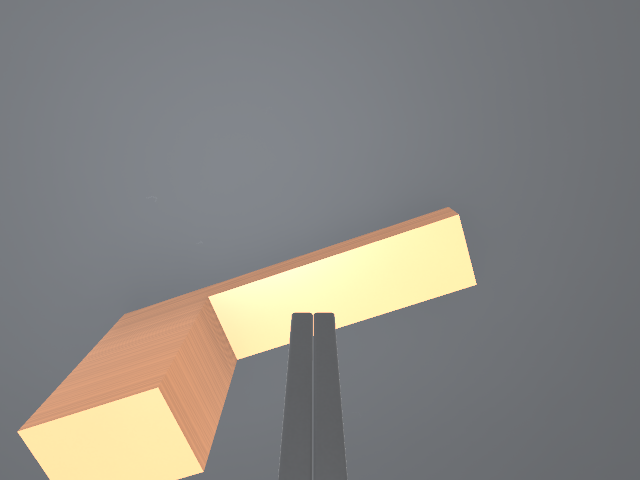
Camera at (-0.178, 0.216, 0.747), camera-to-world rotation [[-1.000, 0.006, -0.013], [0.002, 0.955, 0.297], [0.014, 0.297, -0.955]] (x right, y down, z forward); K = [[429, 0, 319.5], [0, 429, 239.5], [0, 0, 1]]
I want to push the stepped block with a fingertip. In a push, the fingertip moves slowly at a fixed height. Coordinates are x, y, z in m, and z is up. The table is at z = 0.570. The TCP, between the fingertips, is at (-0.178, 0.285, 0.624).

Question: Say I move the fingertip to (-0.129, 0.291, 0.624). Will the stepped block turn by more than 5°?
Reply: Yes.

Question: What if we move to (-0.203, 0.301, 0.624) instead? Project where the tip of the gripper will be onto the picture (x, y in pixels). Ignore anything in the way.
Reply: (390, 373)

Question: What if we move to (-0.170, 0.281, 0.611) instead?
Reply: (289, 302)

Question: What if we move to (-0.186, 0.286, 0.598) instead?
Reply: (334, 299)

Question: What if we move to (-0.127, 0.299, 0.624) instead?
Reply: (158, 372)

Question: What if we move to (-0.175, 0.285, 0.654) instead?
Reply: (300, 392)

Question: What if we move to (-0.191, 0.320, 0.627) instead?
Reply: (353, 426)
